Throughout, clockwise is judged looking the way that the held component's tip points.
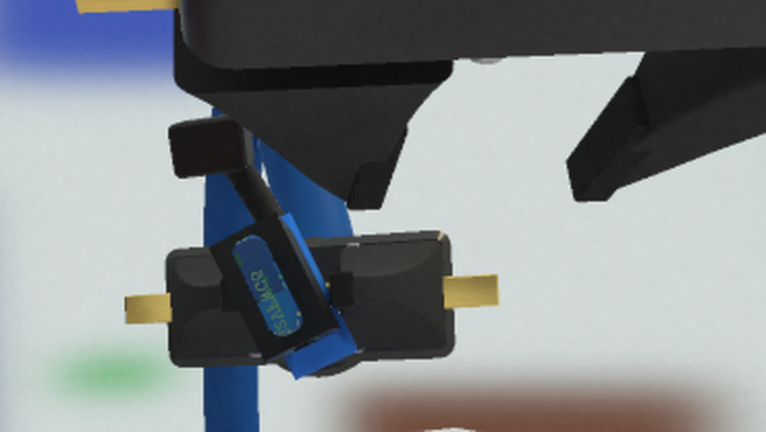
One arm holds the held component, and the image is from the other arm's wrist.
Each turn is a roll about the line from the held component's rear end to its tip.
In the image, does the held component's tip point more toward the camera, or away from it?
Toward

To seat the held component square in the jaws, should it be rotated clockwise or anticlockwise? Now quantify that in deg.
Anticlockwise, 24 degrees
